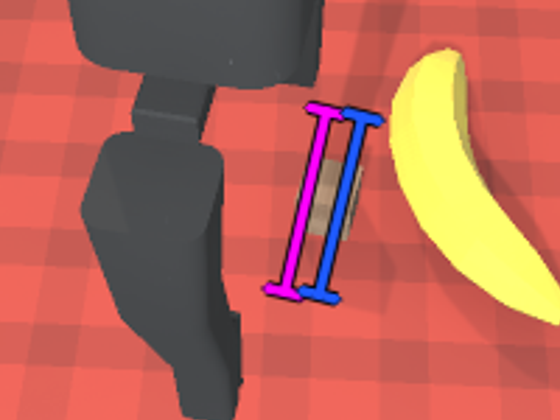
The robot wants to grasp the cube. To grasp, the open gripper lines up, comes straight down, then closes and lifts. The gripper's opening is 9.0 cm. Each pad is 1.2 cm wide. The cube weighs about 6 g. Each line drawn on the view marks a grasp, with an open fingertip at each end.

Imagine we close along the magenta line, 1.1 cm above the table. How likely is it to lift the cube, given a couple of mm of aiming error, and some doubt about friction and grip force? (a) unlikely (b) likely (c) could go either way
b
